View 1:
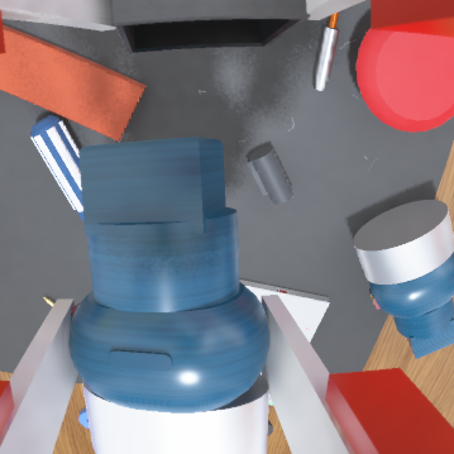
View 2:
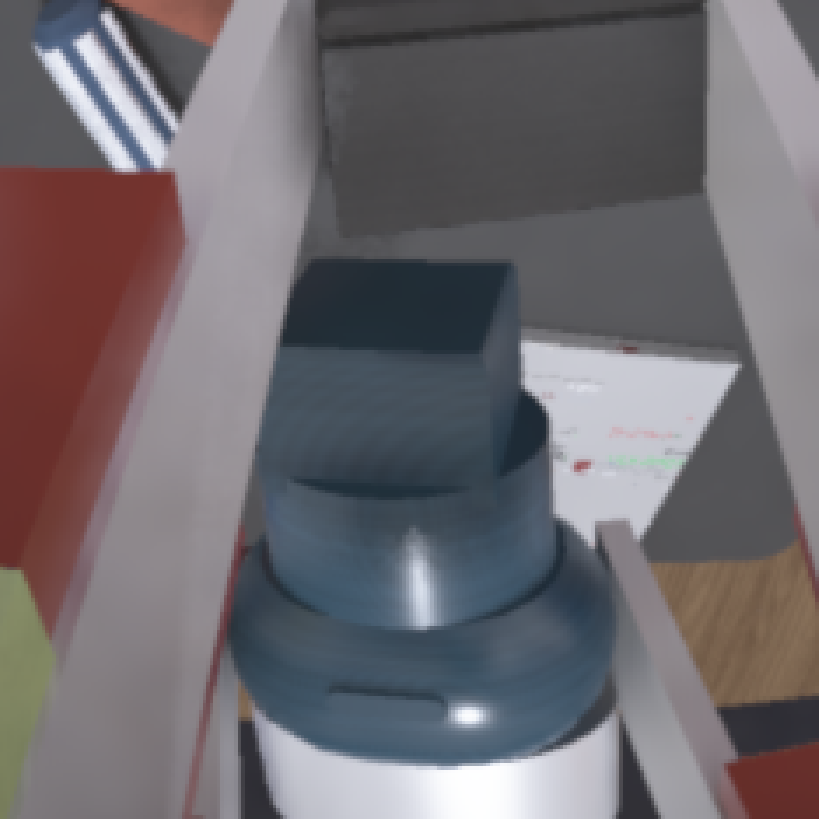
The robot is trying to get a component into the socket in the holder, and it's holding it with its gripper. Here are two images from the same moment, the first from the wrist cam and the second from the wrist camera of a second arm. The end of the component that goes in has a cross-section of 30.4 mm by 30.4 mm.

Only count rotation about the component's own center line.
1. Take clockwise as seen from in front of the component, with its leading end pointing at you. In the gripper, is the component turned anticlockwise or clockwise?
clockwise

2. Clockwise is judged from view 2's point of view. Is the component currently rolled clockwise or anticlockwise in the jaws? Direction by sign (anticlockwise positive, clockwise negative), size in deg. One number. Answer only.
-17

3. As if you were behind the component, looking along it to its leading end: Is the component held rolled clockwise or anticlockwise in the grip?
anticlockwise

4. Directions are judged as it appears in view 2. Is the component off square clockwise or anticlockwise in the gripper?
clockwise
